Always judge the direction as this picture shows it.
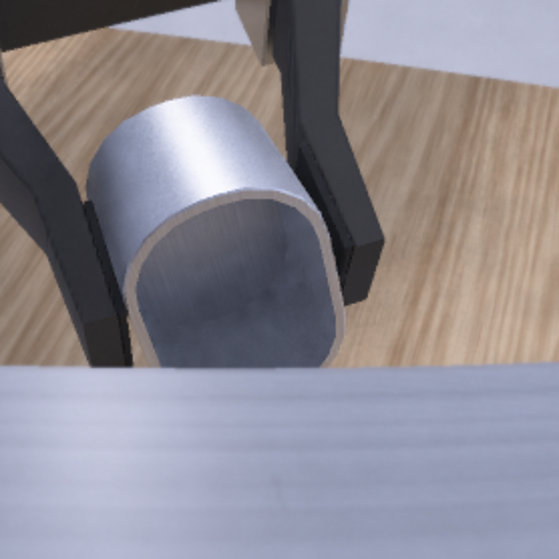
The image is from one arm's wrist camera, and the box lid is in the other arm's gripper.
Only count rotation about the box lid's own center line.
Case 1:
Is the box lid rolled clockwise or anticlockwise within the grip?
anticlockwise

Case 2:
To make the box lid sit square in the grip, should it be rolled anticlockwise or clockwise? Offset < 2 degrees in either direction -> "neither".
clockwise
